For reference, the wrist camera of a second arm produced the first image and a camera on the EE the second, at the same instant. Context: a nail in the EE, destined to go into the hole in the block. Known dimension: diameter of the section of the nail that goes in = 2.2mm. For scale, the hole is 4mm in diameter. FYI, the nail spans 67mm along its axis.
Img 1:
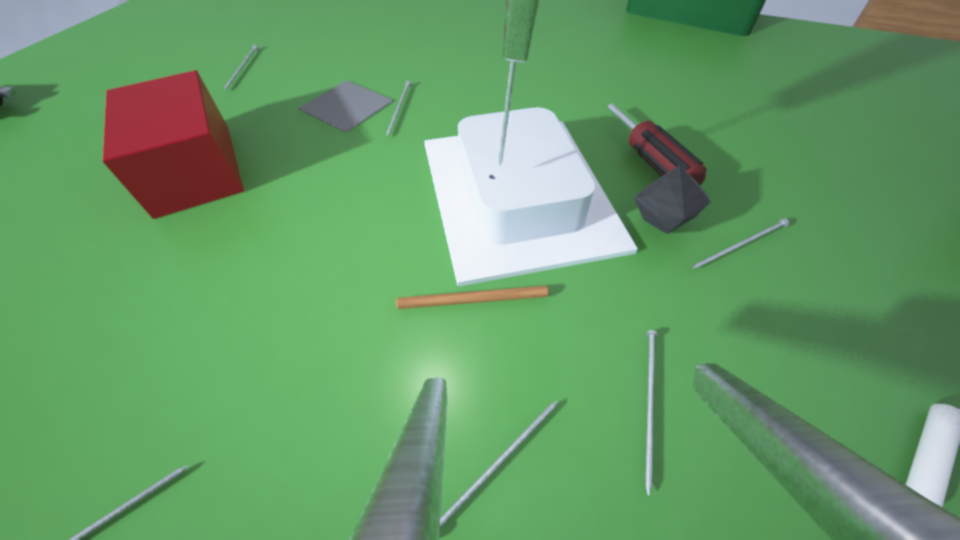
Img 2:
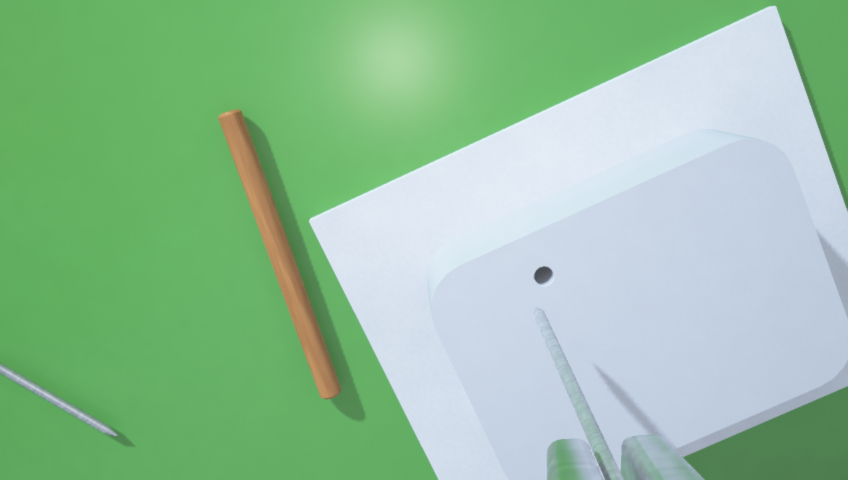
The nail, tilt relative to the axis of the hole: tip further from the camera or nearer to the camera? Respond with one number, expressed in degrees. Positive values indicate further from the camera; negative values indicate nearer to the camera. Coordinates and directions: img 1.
0.6
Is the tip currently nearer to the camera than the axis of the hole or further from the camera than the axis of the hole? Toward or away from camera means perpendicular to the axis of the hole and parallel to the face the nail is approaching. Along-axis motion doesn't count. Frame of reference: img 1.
nearer
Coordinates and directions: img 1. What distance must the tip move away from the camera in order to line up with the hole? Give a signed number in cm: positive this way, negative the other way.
0.37
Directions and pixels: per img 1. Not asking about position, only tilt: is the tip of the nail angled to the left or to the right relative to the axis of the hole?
left
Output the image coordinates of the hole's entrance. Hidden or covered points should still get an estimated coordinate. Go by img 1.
(492, 176)
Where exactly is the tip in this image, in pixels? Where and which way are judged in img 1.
(499, 166)
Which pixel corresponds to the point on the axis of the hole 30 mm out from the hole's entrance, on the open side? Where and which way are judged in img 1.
(493, 124)
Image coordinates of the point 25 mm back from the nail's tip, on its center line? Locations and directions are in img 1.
(505, 121)
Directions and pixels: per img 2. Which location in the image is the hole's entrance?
(544, 276)
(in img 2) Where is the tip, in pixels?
(536, 307)
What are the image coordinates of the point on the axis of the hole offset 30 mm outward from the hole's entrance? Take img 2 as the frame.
(574, 320)
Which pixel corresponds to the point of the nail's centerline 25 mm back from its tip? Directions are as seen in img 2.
(560, 362)
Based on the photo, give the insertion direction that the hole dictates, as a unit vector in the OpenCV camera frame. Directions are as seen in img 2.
[-0.04, -0.21, 0.98]
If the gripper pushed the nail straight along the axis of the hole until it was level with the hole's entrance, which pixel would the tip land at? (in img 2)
(528, 294)
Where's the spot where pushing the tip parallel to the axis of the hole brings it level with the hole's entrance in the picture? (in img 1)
(499, 181)
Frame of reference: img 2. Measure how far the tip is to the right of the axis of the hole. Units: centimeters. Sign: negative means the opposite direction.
-0.31
